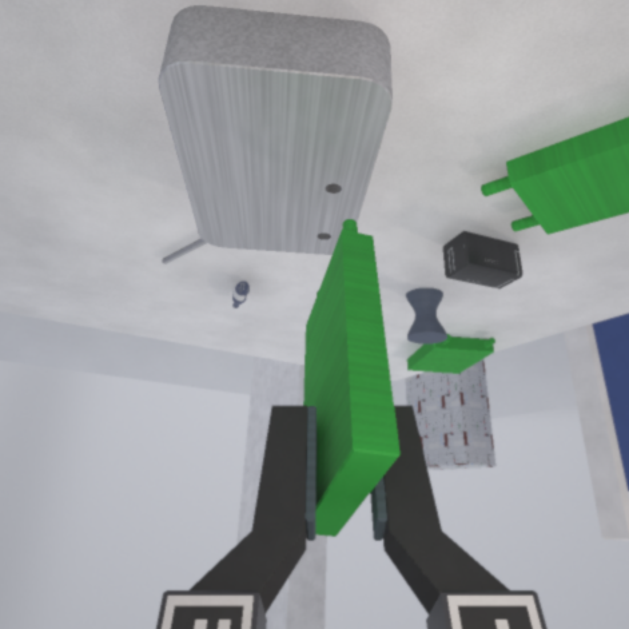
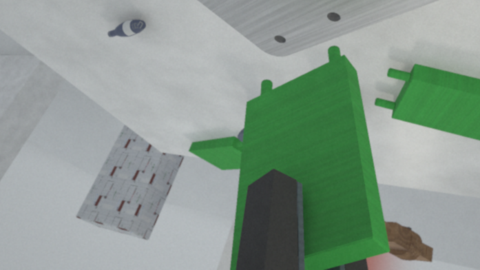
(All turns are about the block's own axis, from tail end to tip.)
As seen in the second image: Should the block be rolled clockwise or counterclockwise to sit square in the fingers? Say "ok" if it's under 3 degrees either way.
counterclockwise

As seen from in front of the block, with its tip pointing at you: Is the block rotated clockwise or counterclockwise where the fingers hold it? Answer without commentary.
counterclockwise

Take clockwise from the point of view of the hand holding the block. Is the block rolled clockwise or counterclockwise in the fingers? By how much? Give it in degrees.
clockwise, 15 degrees
